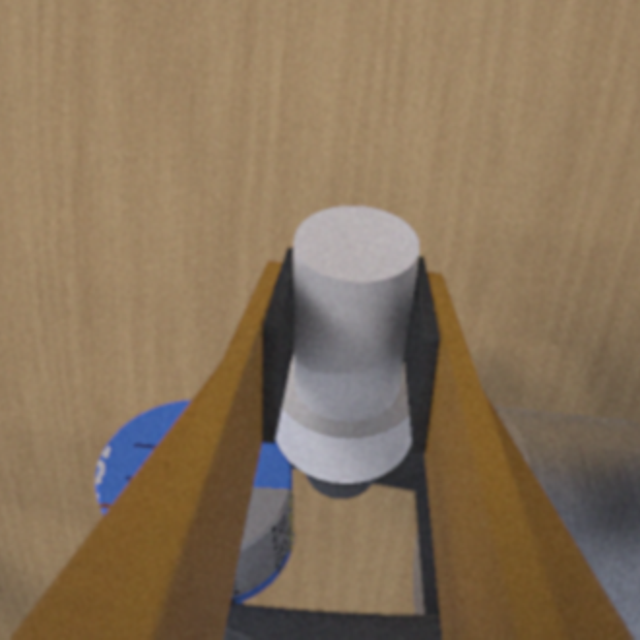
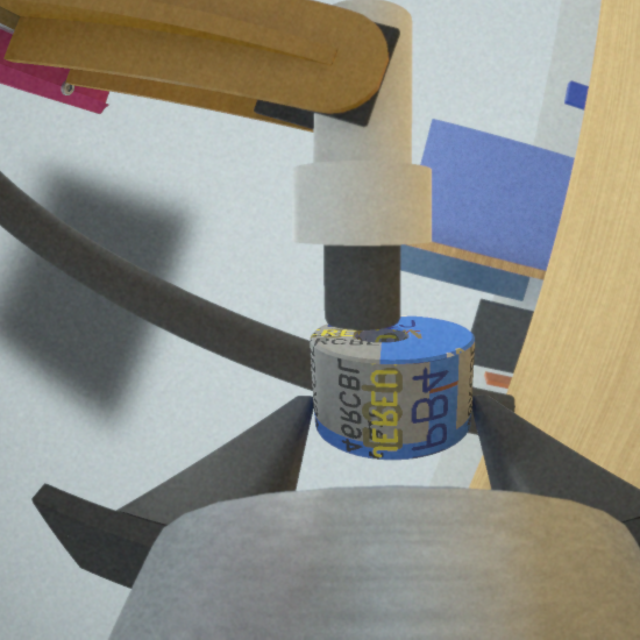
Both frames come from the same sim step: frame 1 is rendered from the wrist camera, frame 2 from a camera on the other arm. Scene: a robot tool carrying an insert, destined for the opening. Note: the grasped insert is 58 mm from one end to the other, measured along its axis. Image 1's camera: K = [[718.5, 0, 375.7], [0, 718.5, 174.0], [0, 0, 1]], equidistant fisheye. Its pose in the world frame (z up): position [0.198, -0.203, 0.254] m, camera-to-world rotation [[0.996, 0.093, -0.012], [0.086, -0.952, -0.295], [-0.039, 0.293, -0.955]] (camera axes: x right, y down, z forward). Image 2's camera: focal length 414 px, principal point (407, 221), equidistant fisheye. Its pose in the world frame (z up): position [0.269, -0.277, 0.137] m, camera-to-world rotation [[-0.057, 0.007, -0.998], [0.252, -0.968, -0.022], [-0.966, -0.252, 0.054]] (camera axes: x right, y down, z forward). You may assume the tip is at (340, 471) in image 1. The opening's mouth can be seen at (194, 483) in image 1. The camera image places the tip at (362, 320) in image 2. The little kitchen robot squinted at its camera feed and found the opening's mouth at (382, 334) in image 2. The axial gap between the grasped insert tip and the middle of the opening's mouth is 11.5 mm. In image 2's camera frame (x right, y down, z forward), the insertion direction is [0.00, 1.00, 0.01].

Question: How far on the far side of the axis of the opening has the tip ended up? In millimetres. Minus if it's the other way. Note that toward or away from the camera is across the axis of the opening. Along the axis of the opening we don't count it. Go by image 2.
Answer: -30.5
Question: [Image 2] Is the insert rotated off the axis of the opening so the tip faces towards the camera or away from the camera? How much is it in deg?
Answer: 0.0 deg
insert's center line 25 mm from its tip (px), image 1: (346, 390)
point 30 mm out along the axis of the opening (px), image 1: (177, 393)
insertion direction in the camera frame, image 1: [-0.07, 0.85, 0.52]
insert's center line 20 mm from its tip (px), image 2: (362, 212)
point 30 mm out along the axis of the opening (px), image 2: (381, 219)
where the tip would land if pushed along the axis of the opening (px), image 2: (363, 377)
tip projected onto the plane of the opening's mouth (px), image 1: (338, 501)
